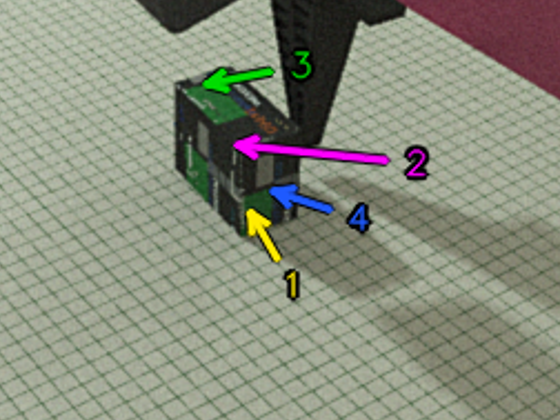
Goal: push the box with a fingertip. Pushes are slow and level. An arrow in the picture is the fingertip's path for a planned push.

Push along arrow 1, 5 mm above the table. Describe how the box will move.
It slides along with almost no turn.
